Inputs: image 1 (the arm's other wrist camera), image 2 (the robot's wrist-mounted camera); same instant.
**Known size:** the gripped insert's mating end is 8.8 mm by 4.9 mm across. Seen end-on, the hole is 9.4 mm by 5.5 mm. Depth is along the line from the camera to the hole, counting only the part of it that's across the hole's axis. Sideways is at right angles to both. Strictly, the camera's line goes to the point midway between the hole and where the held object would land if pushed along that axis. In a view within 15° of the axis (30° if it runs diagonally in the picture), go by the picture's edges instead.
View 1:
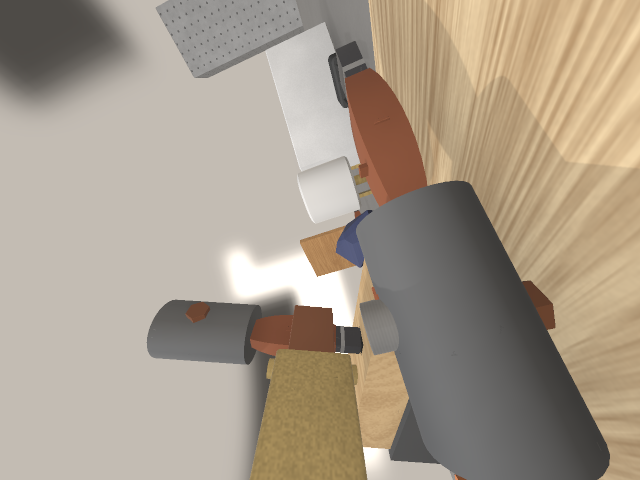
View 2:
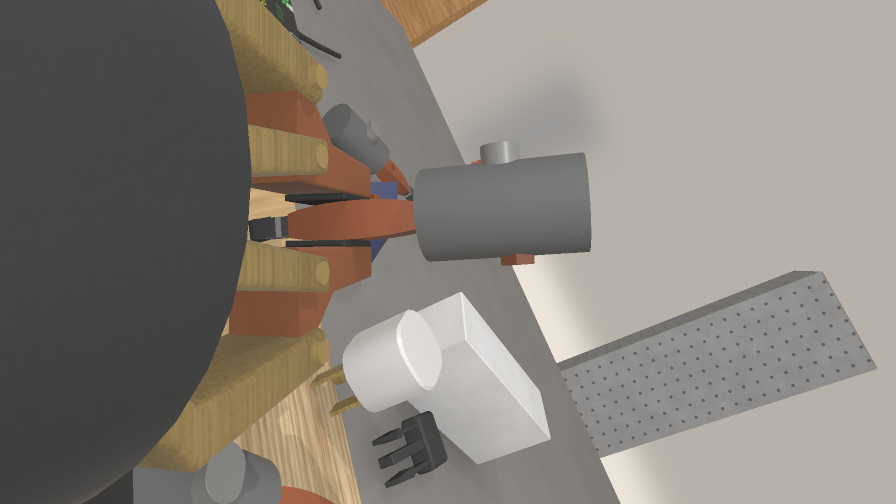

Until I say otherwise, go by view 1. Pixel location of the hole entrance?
[360, 340]
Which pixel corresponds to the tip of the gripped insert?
[359, 340]
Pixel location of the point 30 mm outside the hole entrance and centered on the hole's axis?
[287, 335]
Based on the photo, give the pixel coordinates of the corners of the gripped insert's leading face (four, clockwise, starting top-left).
[359, 327], [361, 346], [359, 353], [357, 334]
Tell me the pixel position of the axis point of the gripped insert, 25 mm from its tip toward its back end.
[299, 336]
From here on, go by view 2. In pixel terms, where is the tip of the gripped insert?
[262, 229]
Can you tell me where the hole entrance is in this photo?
[261, 230]
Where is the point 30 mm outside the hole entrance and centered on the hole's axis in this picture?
[370, 225]
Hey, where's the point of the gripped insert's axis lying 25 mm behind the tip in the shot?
[353, 222]
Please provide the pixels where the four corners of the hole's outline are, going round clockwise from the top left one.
[248, 221], [270, 217], [273, 237], [251, 243]
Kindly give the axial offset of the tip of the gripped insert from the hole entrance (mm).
0.3
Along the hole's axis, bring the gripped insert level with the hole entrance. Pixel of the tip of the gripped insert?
[261, 229]
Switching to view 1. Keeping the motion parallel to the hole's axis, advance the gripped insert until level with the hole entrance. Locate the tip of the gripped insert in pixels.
[360, 340]
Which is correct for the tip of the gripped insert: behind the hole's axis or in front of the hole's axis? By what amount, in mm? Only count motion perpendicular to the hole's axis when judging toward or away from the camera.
0.2 mm behind
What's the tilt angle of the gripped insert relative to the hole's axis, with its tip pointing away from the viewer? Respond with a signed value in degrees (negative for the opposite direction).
-2
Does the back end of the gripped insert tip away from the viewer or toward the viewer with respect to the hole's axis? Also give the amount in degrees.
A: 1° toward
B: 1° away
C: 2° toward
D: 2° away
D
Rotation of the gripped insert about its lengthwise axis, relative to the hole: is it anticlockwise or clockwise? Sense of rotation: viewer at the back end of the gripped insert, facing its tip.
Clockwise
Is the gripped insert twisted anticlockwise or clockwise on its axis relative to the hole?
Clockwise
